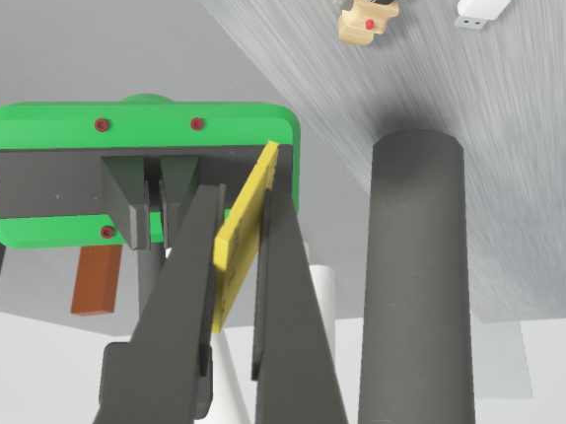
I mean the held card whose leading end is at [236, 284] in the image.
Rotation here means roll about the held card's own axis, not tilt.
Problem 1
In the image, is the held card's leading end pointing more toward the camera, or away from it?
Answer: Away

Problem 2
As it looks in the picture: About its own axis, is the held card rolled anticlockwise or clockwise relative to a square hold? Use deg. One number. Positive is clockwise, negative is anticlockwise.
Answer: 18
